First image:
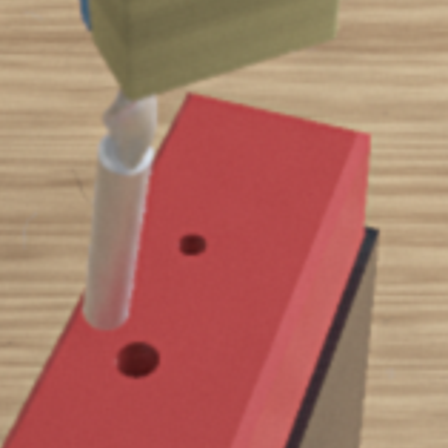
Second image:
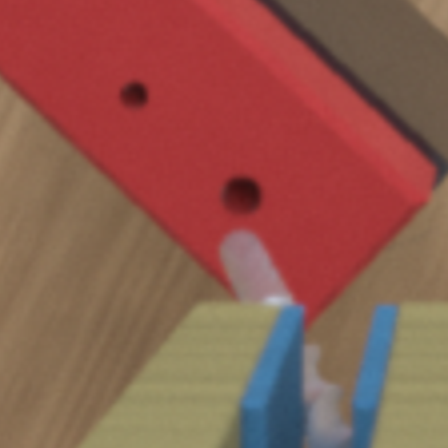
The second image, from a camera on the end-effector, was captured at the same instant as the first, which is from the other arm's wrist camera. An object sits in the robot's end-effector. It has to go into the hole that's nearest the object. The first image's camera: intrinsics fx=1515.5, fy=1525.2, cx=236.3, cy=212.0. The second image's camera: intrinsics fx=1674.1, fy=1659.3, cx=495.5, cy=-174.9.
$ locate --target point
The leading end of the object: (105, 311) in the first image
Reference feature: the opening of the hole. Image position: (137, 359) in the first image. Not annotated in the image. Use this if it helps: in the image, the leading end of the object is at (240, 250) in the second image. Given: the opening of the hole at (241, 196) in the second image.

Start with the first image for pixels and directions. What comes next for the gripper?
Swing the object's back end 6° left and 14° away from the camera, pivoting on its leading end. Move the object 3 mm right and 3 mm away from the camera. Then guide it straight in.
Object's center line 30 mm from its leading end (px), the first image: (123, 164)
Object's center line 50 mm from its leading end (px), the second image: (302, 373)
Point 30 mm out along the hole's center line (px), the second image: (198, 258)
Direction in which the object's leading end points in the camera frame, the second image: [-0.26, 0.03, 0.97]
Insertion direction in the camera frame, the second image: [0.00, 0.00, 1.00]
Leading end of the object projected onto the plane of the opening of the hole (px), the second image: (255, 225)
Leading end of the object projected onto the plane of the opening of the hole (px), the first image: (113, 382)

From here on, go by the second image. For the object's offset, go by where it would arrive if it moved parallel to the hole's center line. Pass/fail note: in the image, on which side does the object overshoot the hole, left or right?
Right
